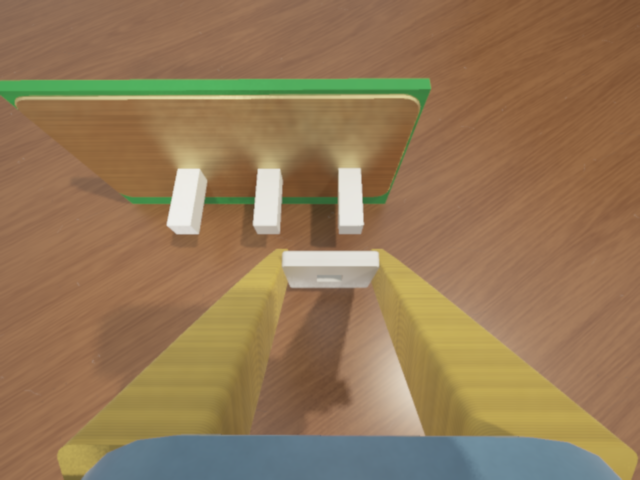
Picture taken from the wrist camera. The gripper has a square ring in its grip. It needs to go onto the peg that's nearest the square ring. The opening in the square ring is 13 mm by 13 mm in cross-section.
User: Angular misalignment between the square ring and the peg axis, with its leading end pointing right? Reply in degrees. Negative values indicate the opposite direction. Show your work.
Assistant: Leading end at (329, 264)
10 mm back along its center line: (329, 284)
If it were straight, that would be at (329, 284)
The difference has a component of 0.0 px left
At about 1.99 px/mm, that's 0.0 / 1.99 = 0.0 mm
Its rear end leans asin(0.0 / 10) = 0° that way
So: 0
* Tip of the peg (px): (350, 229)
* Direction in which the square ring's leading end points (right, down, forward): [0.00, -0.93, 0.36]
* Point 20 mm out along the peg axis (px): (351, 265)
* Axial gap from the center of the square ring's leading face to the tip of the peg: 20.5 mm
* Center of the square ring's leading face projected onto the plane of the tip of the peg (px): (329, 228)
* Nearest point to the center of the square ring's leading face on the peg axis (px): (351, 266)
